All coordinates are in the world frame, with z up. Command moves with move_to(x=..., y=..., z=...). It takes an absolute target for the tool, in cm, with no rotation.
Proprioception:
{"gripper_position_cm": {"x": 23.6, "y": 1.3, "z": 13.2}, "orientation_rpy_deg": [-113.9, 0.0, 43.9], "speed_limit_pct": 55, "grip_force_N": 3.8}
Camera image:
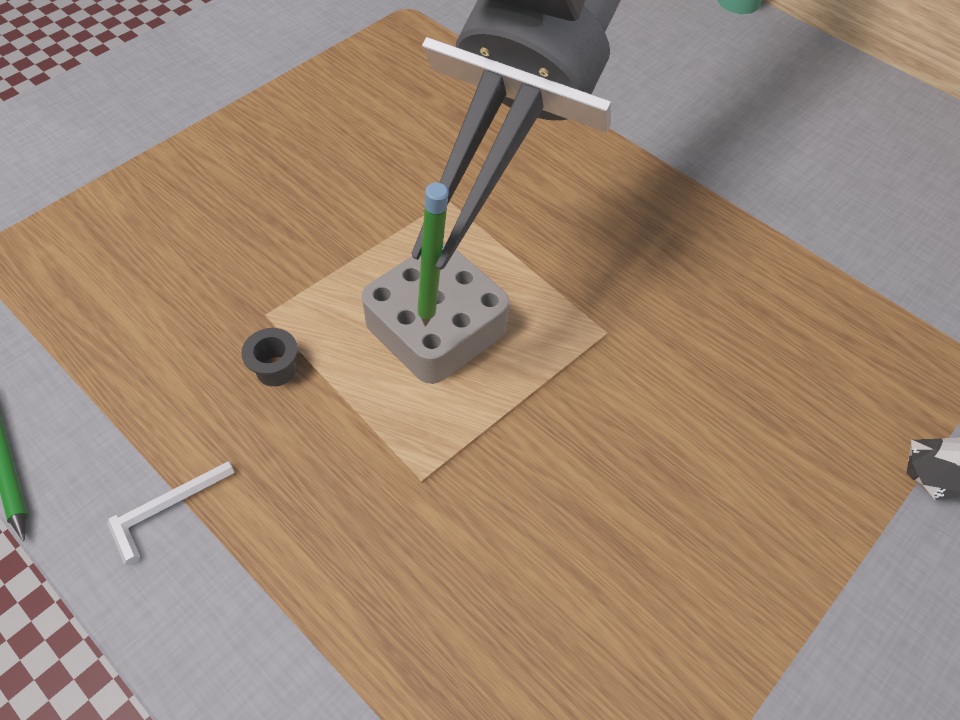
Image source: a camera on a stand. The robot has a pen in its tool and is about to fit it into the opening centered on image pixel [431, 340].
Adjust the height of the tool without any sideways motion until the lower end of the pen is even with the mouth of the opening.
move_to(x=23.6, y=1.3, z=10.2)
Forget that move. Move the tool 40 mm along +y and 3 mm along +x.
move_to(x=23.9, y=5.3, z=13.2)
